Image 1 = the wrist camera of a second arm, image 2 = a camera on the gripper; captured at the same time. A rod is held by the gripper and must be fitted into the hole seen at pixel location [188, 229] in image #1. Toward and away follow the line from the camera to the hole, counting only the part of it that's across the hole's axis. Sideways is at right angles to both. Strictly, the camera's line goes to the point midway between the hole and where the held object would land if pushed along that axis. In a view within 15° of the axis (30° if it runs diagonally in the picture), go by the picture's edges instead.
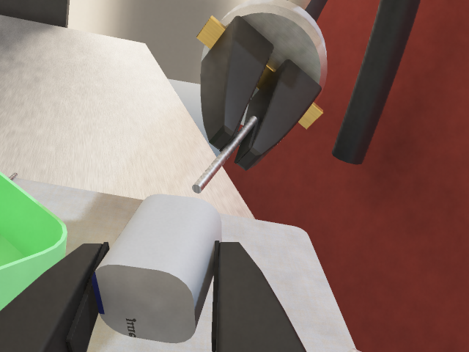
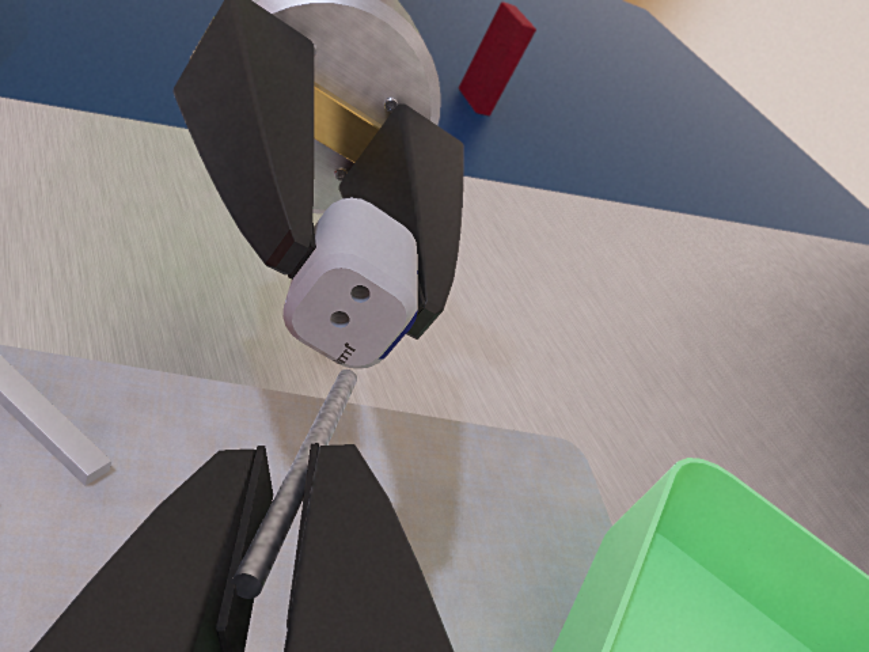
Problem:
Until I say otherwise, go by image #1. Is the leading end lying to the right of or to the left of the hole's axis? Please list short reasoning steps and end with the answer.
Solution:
Leading end at [196, 189], hole at [188, 229]
Gap along the axis ≈ 22.5 mm
Pushed straight in, it lands at [178, 224]
Its miss has a component of 10.4 px left
Scale that way ≈ 3.02 px/mm
Offset = 10.4 / 3.02 = 3.4 mm
Final answer: left

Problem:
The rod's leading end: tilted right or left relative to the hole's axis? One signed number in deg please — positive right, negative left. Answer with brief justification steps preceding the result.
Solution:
Leading end at [196, 189]
50 mm back along its center line: [244, 131]
If it were straight, that would be at [224, 134]
The difference has a component of 16.7 px right
At about 2.11 px/mm, that's 16.7 / 2.11 = 7.9 mm
Its tail end leans asin(7.9 / 50) = 9° that way, so its leading end points left
Final answer: -9

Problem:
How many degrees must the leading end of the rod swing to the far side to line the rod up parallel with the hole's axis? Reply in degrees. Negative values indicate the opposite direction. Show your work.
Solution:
Leading end at [196, 189]
50 mm back along its center line: [244, 131]
If it were straight, that would be at [224, 134]
The difference has a component of 12.7 px to the near side
At about 1.89 px/mm, that's 12.7 / 1.89 = 6.7 mm
Its tail end leans asin(6.7 / 50) = 8° that way, so its leading end points to the far side
Final answer: -8

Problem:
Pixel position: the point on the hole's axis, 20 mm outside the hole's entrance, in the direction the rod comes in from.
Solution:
[203, 196]

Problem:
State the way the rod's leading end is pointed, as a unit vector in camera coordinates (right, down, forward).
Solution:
[-0.38, 0.52, -0.77]

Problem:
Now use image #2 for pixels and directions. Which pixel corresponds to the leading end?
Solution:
[347, 378]

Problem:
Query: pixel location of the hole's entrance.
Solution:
[339, 319]

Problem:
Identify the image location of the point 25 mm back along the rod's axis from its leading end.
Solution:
[317, 439]

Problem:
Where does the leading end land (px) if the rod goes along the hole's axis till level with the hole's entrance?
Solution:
[354, 321]

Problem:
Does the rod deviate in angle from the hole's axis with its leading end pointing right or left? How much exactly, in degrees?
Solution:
9° right

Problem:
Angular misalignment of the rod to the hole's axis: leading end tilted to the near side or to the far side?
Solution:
far side

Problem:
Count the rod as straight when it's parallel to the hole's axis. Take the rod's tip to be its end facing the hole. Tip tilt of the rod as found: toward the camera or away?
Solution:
As found, the tip is tilted 8° away from the camera.
